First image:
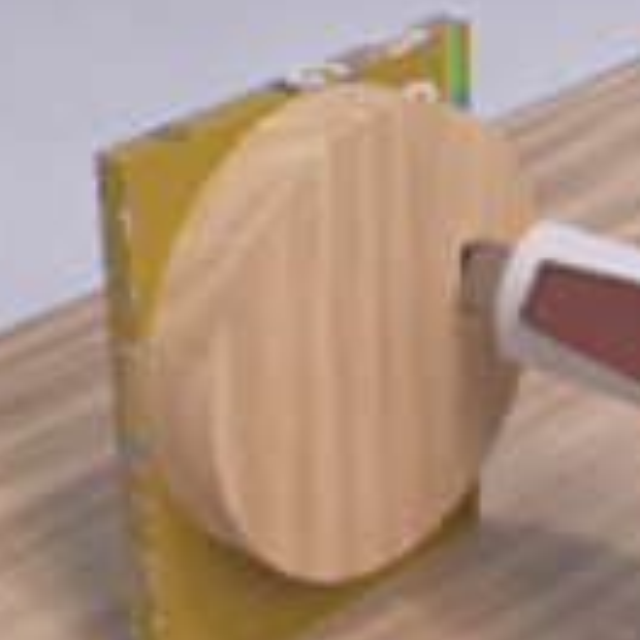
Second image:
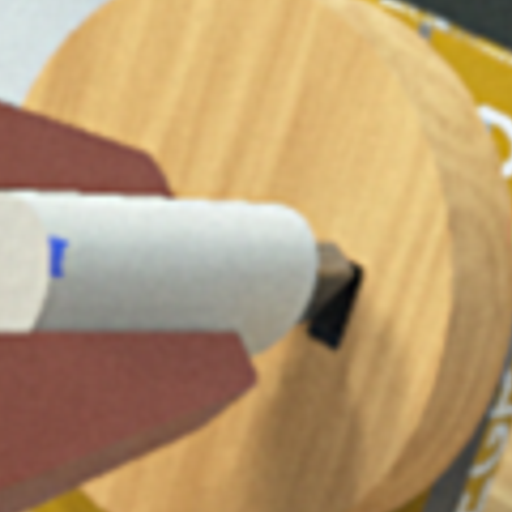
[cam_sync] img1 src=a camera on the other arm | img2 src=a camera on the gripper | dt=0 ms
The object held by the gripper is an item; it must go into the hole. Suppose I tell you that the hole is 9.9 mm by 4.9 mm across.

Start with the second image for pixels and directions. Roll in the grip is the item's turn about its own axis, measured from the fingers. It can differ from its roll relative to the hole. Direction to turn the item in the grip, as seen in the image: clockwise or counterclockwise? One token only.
clockwise
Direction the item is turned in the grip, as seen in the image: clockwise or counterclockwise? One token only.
counterclockwise
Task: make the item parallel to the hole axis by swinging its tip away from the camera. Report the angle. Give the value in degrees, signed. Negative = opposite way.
1
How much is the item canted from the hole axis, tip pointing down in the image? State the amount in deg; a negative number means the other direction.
1
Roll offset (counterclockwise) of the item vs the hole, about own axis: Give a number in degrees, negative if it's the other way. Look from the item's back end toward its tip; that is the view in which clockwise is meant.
-28
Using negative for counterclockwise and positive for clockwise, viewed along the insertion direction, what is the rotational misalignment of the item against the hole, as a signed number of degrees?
+28°
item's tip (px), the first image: (474, 271)
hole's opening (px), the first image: (472, 274)
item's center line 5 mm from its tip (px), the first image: (504, 281)
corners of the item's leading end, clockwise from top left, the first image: (474, 236), (493, 241), (474, 306), (455, 301)
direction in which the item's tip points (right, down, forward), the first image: [-0.62, -0.18, 0.77]
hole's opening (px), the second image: (335, 301)
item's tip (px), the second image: (318, 282)
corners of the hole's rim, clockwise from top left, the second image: (332, 249), (367, 268), (338, 354), (303, 334)
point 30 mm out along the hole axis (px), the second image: (95, 318)
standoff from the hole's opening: 1.6 mm
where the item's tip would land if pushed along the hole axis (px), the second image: (328, 282)
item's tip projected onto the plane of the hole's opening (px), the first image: (465, 268)
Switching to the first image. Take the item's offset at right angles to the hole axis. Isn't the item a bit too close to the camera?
Yes
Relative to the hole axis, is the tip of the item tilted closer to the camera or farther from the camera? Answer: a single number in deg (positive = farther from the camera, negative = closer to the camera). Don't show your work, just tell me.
2
